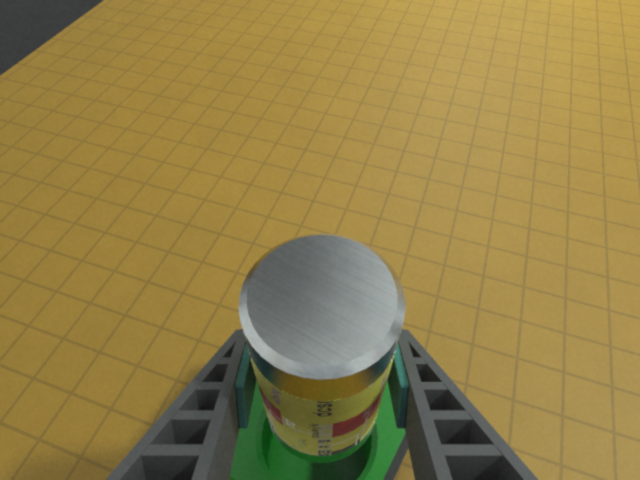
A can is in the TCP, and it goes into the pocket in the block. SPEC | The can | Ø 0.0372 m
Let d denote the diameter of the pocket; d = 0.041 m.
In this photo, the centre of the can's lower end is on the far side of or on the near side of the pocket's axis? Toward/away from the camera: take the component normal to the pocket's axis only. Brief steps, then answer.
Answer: Bottom at (321, 405), pocket at (316, 434)
Gap along the axis ≈ 19.2 mm
Pushed straight in, it lands at (321, 422)
Its miss has a component of 11.6 px to the far side
Scale that way ≈ 2.82 px/mm
Offset = 11.6 / 2.82 = 4.1 mm
Answer: far side
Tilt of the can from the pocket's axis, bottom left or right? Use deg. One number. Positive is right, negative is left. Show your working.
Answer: Bottom at (321, 405)
50 mm back along its center line: (322, 339)
If it were straight, that would be at (321, 339)
The difference has a component of 0.1 px right
At about 3.88 px/mm, that's 0.1 / 3.88 = 0.0 mm
Its upper end leans asin(0.0 / 50) = 0° that way
Answer: 0
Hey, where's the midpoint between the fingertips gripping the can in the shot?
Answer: (322, 349)
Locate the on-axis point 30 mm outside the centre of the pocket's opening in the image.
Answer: (315, 406)
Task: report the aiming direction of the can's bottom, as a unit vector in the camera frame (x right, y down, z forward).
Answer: [0.00, 0.63, 0.78]
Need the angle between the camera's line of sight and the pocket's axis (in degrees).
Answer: 15°
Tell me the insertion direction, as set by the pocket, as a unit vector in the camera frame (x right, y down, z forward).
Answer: [0.00, 0.63, 0.78]
